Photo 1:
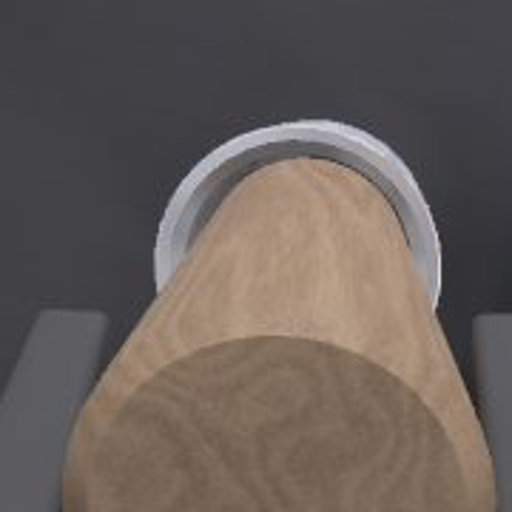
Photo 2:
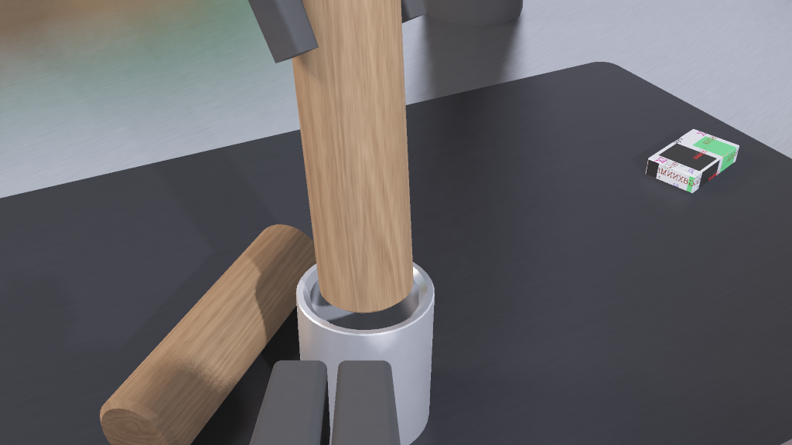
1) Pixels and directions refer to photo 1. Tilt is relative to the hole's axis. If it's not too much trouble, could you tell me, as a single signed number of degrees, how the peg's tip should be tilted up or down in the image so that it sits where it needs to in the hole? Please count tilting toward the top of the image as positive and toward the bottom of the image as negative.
-2°
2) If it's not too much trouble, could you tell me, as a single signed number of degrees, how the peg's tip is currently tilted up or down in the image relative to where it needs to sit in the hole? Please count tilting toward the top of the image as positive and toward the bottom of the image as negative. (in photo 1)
+2°
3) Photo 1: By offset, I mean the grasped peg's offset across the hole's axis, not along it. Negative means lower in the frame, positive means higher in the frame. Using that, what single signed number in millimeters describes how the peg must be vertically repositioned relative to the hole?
-2.4 mm
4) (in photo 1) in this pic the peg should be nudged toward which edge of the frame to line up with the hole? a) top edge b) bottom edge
b
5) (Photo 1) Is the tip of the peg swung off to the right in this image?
No.
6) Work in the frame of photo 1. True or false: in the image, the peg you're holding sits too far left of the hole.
False
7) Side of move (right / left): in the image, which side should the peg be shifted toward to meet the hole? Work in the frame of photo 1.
Left
